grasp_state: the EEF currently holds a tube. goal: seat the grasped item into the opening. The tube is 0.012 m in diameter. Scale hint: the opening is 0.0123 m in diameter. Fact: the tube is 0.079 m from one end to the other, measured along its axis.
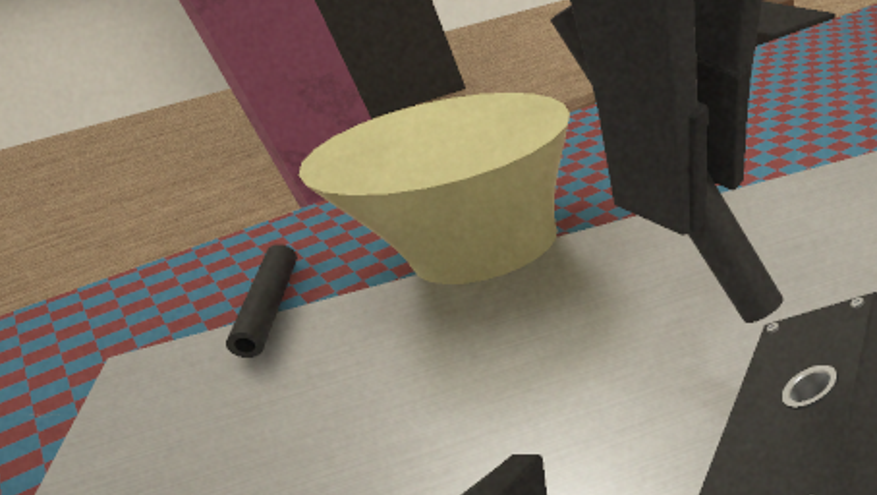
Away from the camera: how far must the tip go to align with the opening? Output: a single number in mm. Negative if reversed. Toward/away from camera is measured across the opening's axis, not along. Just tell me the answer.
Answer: -0.1
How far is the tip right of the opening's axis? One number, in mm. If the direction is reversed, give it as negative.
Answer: -0.1
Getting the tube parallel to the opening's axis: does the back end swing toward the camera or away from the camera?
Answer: Toward
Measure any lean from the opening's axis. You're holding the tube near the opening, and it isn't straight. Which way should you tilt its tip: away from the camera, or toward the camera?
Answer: away
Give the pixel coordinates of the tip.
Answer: (763, 308)
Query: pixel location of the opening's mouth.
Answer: (808, 385)
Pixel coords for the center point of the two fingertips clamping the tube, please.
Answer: (680, 188)
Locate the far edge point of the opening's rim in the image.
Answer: (803, 375)
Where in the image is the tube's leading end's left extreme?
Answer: (743, 320)
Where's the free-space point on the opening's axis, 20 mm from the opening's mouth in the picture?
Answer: (776, 330)
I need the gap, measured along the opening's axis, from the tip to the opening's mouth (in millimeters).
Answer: 27.2 mm
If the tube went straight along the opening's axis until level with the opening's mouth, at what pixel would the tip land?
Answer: (808, 385)
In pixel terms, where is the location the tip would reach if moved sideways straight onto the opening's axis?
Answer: (763, 308)
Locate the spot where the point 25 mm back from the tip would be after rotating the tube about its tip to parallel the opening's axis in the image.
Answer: (714, 227)
